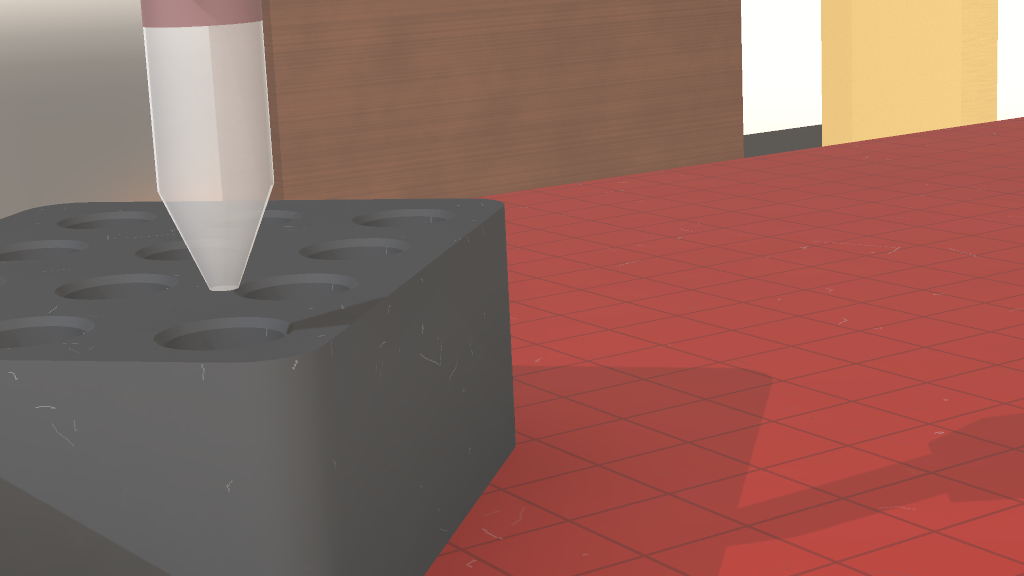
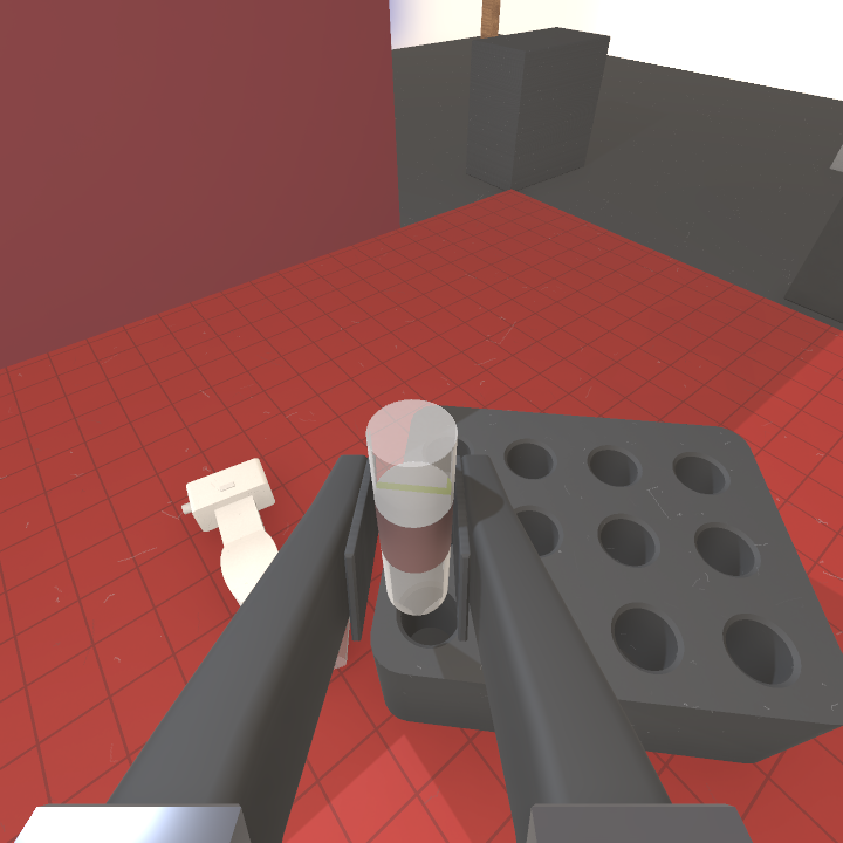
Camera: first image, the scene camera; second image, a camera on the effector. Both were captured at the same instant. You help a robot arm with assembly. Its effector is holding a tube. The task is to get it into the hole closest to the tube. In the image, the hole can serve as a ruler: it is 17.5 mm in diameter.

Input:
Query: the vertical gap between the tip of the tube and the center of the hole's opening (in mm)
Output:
7.3

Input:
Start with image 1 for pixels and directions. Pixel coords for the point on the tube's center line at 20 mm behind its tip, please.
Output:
(212, 147)

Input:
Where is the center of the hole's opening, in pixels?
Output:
(224, 333)

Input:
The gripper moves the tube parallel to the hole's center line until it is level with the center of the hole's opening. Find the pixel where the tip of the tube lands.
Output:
(228, 338)

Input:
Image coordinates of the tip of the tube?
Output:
(224, 288)

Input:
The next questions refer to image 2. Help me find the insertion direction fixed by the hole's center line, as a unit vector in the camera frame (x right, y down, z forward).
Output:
[0.00, 0.70, 0.71]

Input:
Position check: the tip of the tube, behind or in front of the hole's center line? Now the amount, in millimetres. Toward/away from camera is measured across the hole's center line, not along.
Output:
1.4 mm in front

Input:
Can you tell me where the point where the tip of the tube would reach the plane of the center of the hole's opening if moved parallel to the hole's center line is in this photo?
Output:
(418, 618)

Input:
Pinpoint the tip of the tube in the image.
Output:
(418, 607)

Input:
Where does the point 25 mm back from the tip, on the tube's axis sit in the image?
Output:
(416, 565)

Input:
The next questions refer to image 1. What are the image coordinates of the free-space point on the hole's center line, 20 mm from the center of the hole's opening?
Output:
(212, 195)

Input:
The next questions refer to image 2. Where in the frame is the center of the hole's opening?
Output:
(430, 613)

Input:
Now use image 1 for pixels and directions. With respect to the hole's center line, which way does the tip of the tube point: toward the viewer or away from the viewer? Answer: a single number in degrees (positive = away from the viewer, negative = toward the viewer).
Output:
0

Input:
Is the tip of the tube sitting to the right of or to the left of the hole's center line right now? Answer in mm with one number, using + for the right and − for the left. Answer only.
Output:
0.5
